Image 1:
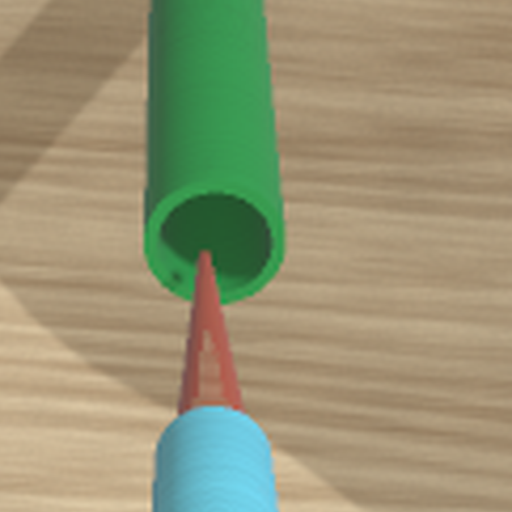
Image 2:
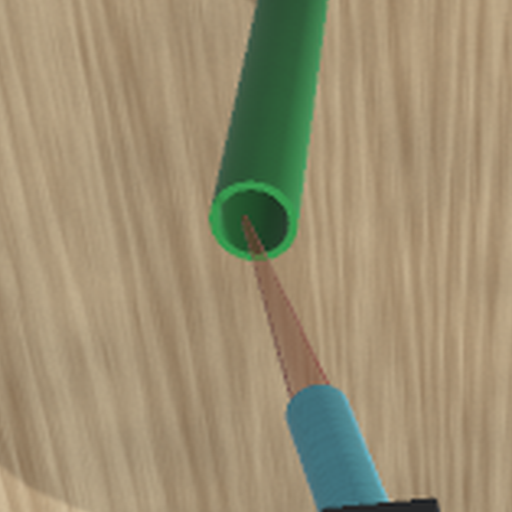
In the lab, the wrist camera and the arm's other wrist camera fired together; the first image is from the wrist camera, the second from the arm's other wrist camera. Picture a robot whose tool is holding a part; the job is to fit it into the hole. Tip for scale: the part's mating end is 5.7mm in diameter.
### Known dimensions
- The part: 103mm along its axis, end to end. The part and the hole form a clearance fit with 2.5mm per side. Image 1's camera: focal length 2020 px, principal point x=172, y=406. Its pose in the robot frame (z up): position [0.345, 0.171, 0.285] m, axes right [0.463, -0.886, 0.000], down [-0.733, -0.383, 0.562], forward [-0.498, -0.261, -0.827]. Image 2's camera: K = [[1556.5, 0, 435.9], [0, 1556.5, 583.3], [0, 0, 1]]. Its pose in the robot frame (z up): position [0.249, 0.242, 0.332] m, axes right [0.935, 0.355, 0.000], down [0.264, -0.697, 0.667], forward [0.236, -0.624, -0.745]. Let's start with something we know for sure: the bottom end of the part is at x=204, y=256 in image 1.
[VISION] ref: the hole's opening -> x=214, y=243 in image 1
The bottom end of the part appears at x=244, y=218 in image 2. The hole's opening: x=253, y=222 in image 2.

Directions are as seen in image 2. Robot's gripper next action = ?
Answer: Tilt the part's tail end 14 degrees left and 6 degrees farther from the camera, pivoting on its tip. Then slide it straight in.
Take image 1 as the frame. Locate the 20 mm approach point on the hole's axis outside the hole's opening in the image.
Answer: x=219, y=360
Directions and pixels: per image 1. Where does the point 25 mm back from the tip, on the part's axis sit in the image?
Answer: x=207, y=335
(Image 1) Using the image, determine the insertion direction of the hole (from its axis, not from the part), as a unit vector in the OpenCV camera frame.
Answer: [0.00, -0.56, 0.83]
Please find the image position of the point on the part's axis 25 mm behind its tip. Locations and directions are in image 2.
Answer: x=274, y=298
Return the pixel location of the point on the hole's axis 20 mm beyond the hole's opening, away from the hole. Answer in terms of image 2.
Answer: x=241, y=292
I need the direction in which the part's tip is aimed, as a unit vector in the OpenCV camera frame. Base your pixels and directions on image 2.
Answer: [-0.26, -0.62, 0.74]
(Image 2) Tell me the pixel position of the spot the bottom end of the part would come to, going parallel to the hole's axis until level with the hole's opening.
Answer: x=244, y=217
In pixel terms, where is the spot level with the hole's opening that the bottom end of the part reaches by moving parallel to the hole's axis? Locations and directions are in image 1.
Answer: x=204, y=255
